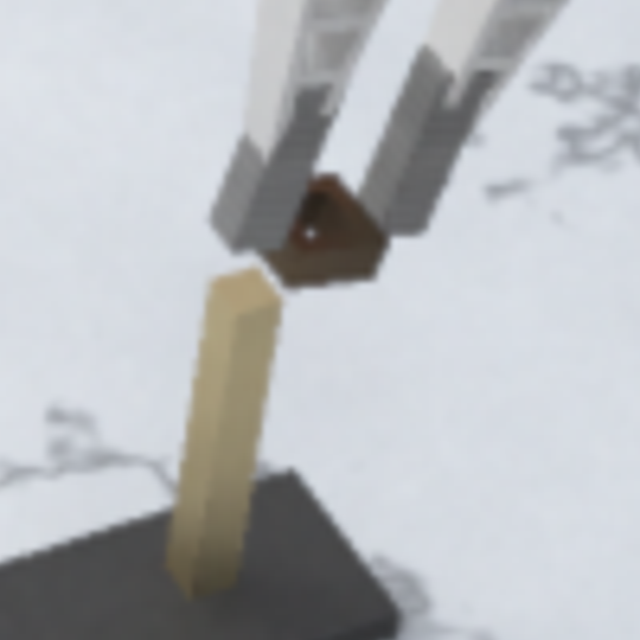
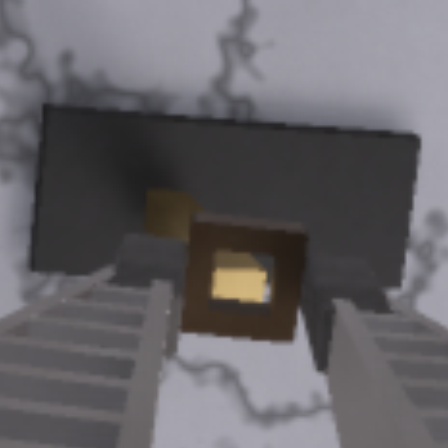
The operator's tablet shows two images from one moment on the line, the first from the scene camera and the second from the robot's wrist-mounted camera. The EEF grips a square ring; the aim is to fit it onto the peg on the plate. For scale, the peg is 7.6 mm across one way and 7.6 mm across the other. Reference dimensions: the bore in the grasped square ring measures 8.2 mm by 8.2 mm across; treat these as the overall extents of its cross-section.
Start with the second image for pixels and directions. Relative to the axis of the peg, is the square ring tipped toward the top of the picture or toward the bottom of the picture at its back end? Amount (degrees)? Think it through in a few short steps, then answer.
Leading end at (242, 270)
10 mm back along its center line: (243, 289)
If it were straight, that would be at (261, 291)
The difference has a component of 2.5 px toward the top of the picture
At about 7.4 px/mm, that's 2.5 / 7.4 = 0.3 mm
Its back end leans asin(0.3 / 10) = 2° that way, so its leading end points toward the bottom of the picture
Answer: 2° up
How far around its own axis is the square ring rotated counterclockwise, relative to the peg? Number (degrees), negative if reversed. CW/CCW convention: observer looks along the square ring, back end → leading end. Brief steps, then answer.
Across its leading end, its midline runs from (185, 264) to (298, 276)
Matched to the peg, that would run from (185, 265) to (298, 276)
So it's rolled about 0°
Answer: 0
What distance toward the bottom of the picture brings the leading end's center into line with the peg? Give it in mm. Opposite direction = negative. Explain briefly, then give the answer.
Leading end at (242, 270), peg at (238, 294)
Gap along the axis ≈ 12.0 mm
Pushed straight on, it lands at (221, 249)
Its miss has a component of 46.8 px toward the top of the picture
Scale that way ≈ 6.54 px/mm
Offset = 46.8 / 6.54 = 7.2 mm
Answer: +7.2
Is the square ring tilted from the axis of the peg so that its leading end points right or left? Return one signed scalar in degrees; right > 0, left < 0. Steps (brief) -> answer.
Leading end at (242, 270)
10 mm back along its center line: (243, 289)
If it were straight, that would be at (261, 291)
The difference has a component of 16.9 px left
At about 7.64 px/mm, that's 16.9 / 7.64 = 2.2 mm
Its back end leans asin(2.2 / 10) = 13° that way, so its leading end points right
Answer: +13
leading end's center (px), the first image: (303, 251)
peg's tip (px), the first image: (246, 289)
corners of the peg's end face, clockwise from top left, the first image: (209, 279), (257, 264), (284, 300), (236, 315)
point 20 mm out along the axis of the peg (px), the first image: (264, 181)
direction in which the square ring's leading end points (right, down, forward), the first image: [-0.30, 0.77, 0.56]
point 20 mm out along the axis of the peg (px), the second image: (274, 337)
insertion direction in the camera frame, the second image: [-0.21, -0.04, 0.98]
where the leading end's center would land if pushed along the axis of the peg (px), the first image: (291, 315)
